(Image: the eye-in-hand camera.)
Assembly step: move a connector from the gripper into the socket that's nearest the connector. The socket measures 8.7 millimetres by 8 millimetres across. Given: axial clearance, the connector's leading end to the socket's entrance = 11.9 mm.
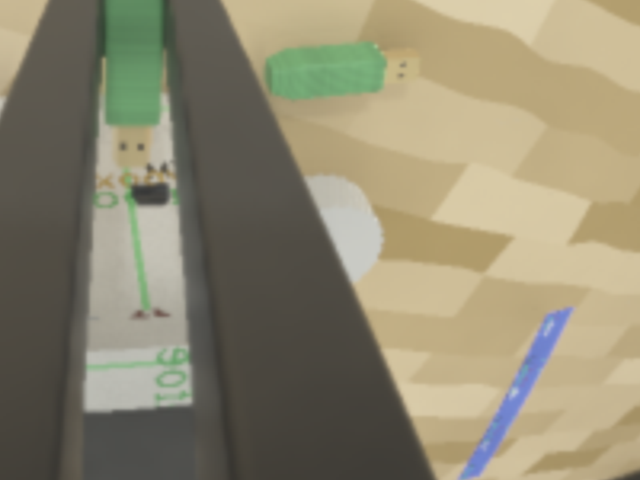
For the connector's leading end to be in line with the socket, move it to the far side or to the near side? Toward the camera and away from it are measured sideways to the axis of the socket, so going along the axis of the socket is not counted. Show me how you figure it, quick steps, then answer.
Tip at (131, 158), socket at (151, 194)
Gap along the axis ≈ 11.9 mm
Pushed straight in, it lands at (131, 201)
Its miss has a component of 7.0 px to the near side
Scale that way ≈ 2.89 px/mm
Offset = 7.0 / 2.89 = 2.4 mm
So: Far side
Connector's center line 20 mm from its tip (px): (132, 76)
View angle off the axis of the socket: 50°
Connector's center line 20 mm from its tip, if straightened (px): (131, 76)
